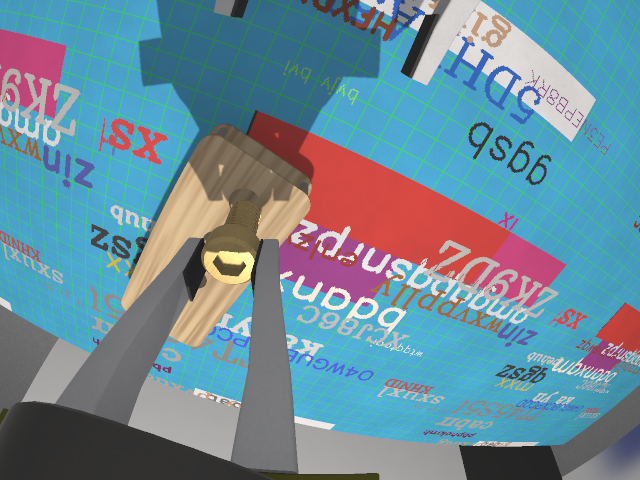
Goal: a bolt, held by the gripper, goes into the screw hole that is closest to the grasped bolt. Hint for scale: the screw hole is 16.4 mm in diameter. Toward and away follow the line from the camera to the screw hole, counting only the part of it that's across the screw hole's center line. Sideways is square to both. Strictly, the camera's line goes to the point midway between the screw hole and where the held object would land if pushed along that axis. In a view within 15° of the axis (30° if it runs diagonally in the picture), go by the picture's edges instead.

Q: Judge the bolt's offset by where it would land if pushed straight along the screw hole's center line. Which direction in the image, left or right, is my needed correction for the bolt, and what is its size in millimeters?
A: Left, 2.5 mm

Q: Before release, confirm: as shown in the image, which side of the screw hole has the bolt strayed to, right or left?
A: Right

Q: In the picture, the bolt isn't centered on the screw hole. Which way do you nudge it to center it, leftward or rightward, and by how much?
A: Leftward, 2.5 mm

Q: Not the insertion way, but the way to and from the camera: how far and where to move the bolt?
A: 3.7 mm closer to the camera

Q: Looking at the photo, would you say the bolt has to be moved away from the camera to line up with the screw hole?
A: No

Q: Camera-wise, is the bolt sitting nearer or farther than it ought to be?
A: farther

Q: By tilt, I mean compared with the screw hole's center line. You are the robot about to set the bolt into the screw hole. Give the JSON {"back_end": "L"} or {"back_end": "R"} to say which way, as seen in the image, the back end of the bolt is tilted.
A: {"back_end": "R"}

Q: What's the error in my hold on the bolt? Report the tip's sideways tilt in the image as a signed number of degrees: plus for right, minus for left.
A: -1.8°
